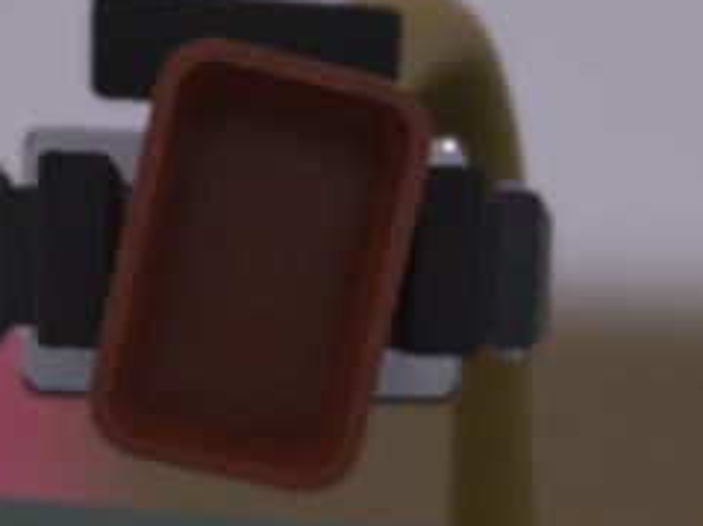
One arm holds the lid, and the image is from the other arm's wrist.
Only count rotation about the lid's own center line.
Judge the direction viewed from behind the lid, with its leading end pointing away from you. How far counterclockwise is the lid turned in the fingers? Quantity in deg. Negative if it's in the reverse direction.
12
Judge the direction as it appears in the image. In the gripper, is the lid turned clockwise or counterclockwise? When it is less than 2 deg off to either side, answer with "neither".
Clockwise
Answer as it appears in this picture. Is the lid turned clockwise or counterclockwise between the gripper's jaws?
Clockwise
